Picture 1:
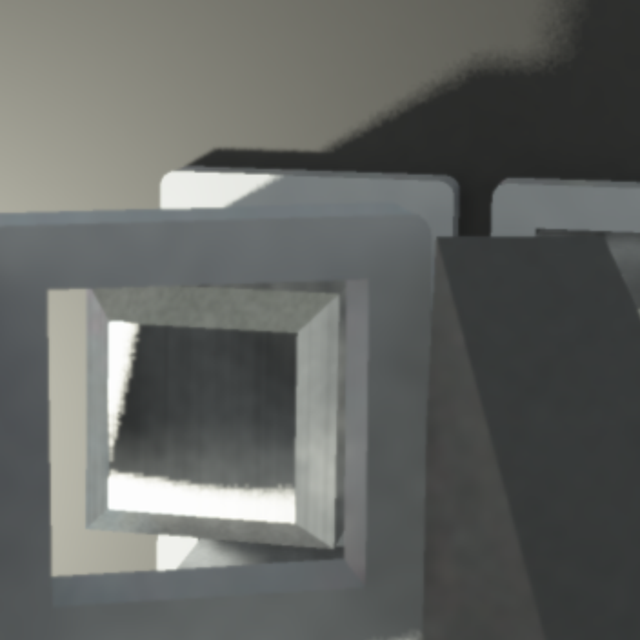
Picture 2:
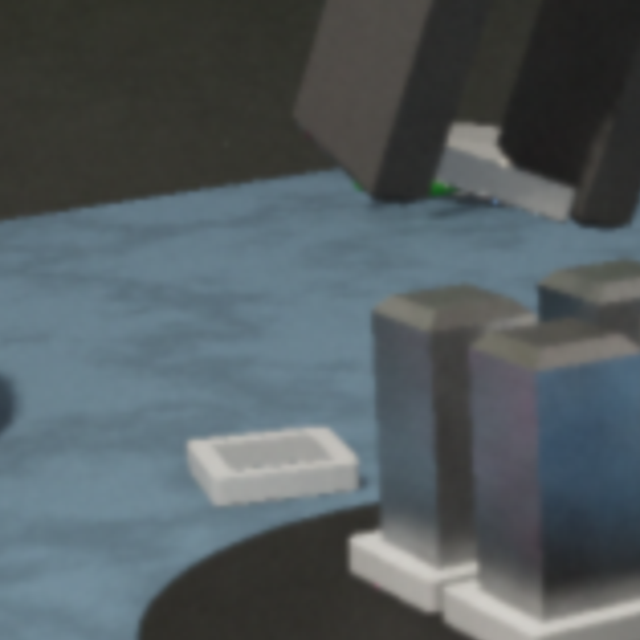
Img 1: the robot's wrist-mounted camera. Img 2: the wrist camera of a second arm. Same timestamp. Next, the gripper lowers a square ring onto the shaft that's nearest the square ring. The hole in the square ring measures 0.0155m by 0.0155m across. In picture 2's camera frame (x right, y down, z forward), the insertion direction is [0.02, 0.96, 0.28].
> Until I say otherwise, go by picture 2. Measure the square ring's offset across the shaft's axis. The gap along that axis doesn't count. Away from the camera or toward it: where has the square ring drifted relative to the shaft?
Away from it
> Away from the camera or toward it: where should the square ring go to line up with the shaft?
Toward it
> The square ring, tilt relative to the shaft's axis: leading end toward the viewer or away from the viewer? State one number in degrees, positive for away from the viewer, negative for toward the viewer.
-11
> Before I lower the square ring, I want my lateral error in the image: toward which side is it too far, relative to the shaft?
The right.
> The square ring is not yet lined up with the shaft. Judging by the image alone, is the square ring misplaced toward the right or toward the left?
Toward the right
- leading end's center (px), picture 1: (195, 419)
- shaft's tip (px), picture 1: (201, 421)
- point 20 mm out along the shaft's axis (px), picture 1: (104, 517)
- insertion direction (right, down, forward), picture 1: [0.23, -0.12, 0.97]
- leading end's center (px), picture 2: (453, 186)
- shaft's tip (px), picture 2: (452, 296)
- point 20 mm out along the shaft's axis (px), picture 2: (445, 136)
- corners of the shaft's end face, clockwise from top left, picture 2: (391, 294), (467, 283), (512, 298), (435, 310)
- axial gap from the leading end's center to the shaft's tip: 13.0 mm
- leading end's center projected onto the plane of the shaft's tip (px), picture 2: (457, 288)
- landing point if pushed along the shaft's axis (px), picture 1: (249, 368)
